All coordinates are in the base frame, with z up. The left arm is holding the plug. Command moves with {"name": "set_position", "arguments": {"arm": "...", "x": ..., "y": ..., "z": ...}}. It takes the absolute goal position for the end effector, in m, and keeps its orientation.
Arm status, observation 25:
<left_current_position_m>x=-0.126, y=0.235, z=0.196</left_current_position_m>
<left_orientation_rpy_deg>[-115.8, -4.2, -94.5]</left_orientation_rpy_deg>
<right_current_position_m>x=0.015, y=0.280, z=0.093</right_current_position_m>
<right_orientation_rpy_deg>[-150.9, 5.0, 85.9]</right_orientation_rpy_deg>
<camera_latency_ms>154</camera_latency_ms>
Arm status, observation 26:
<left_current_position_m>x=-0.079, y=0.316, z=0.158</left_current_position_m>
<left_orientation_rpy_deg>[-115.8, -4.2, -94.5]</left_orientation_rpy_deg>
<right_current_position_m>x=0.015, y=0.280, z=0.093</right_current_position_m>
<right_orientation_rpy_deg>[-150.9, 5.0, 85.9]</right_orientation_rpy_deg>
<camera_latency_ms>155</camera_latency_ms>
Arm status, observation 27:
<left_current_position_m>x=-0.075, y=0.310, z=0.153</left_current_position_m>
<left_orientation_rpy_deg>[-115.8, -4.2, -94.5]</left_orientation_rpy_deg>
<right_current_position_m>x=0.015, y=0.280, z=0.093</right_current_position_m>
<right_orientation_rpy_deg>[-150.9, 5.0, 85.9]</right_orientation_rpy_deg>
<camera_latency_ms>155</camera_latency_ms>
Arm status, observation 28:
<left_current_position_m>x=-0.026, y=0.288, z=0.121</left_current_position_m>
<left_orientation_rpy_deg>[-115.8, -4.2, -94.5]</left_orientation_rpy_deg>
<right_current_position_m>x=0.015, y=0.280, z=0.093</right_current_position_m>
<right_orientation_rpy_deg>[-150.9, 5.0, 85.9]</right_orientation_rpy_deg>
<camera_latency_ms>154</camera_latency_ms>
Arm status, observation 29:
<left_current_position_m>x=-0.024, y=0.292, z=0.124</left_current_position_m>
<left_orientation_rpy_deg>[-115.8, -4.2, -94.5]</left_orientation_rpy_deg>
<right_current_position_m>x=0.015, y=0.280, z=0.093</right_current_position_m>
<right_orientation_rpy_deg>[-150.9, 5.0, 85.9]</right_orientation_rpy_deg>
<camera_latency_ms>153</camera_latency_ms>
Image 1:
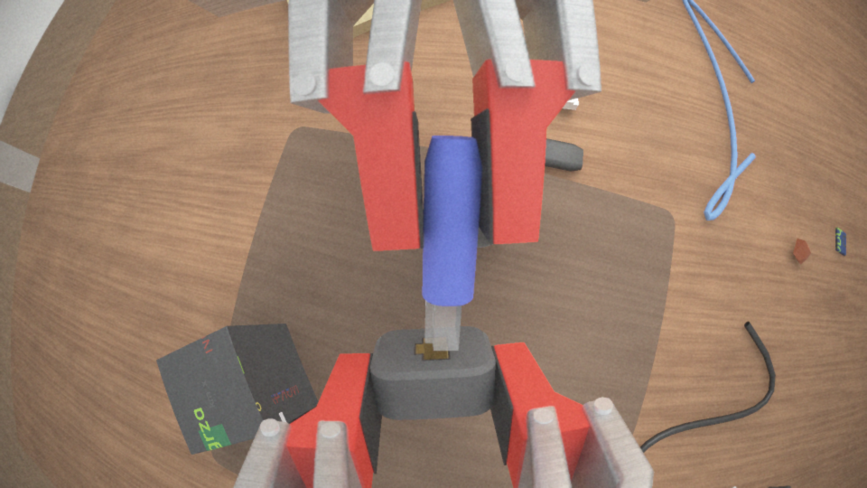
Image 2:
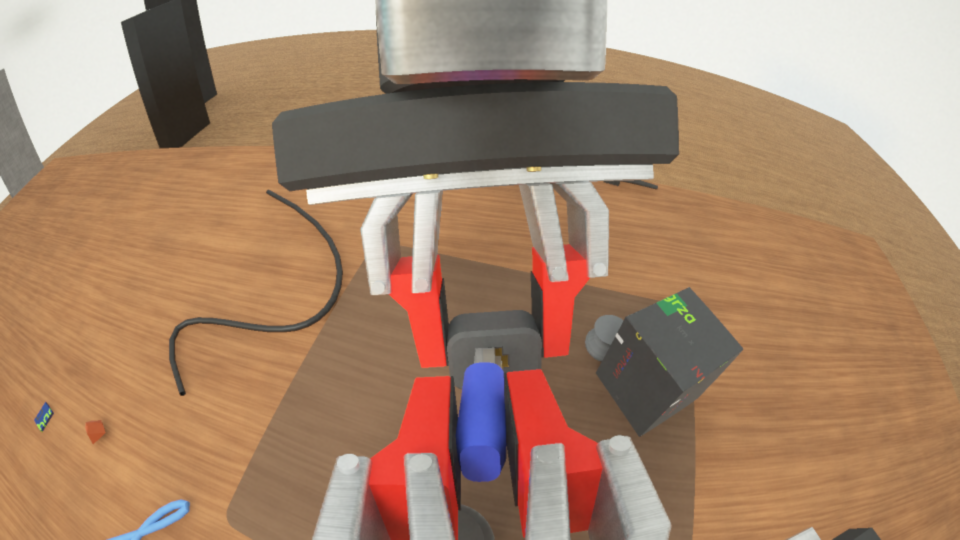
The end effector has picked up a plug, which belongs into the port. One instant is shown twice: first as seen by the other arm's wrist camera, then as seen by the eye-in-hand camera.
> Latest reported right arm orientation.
[-150.9, 5.0, 85.9]
